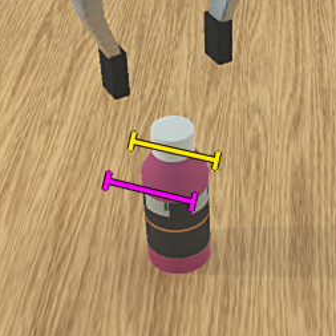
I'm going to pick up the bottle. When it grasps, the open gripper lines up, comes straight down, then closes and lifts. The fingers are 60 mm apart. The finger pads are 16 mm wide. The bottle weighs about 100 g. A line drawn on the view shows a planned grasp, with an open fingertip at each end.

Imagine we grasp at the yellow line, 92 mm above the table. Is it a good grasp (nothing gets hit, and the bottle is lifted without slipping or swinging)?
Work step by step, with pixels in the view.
Open fingertips: (132, 141) and (216, 160)
Way in: clear.
The fingers overlap it by 18 mm from their tips.
Width at the pads: 27 mm
Once gripped, the pads press on it head-on.
Weight: about 100 g
Center of mass: (176, 201), 0 mm horizontally from the middle of where it's gripped
The pads can hold that.
Answer: Yes.
